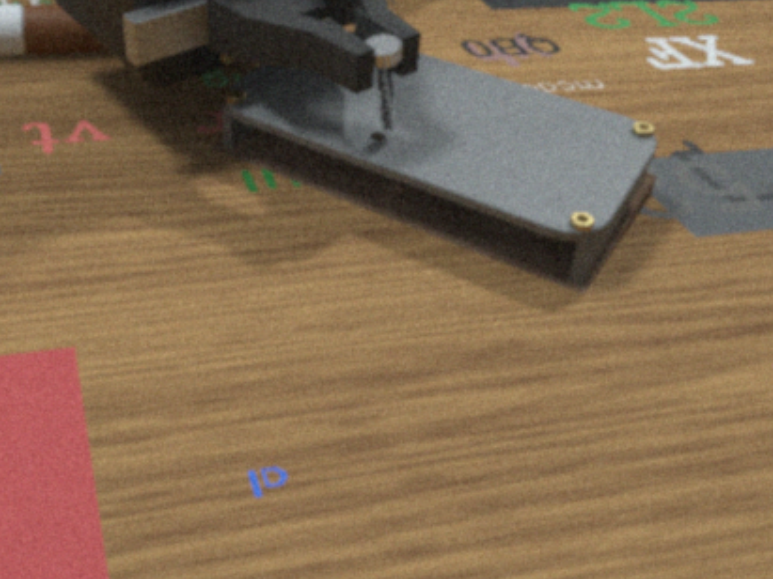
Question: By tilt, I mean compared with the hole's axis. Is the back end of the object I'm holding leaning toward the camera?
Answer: Yes.

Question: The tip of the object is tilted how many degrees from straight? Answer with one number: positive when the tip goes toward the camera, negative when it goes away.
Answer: -6°

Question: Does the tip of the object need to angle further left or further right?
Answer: Further left

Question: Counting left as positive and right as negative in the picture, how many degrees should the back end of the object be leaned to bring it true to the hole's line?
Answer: -7°

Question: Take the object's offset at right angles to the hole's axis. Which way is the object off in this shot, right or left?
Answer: It's off to the right.
